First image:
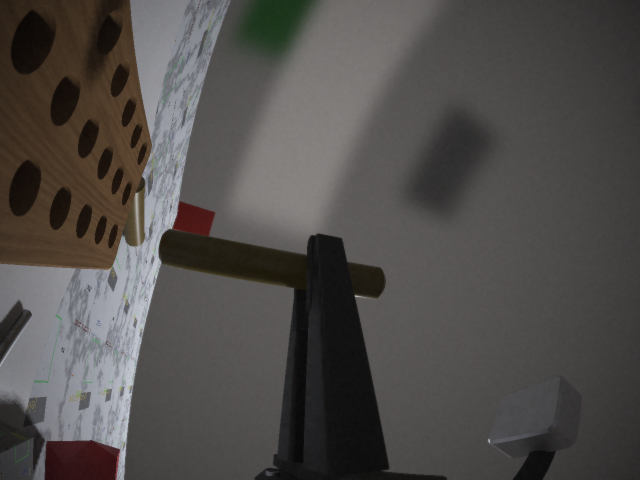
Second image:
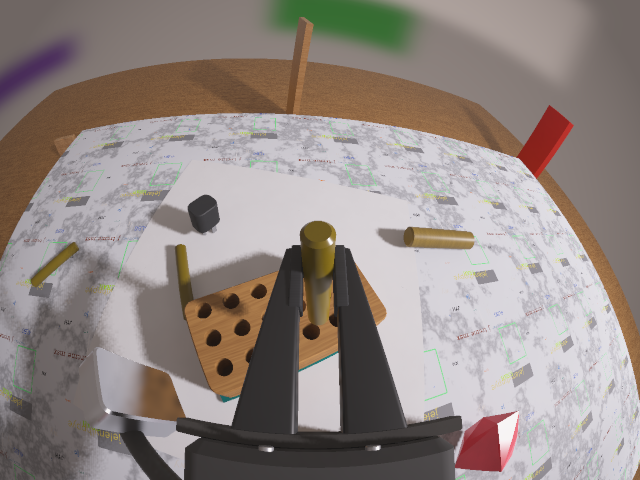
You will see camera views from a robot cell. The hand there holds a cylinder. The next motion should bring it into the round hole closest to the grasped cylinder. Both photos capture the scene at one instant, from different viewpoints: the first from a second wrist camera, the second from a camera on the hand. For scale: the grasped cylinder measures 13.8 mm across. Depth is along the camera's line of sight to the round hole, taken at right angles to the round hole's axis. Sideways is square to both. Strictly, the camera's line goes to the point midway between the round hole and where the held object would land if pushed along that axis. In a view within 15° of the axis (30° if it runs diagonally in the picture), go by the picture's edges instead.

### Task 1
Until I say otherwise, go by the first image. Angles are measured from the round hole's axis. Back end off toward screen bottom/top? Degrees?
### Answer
Toward screen top, 5°

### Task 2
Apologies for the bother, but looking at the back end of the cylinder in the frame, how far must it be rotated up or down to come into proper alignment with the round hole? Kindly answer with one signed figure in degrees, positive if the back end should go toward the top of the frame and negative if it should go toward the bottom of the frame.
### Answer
-5°

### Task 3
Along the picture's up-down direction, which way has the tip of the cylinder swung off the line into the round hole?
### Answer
Downward

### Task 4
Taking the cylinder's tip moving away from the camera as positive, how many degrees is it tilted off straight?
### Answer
8°

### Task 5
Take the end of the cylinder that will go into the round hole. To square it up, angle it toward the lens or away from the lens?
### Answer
Toward the lens
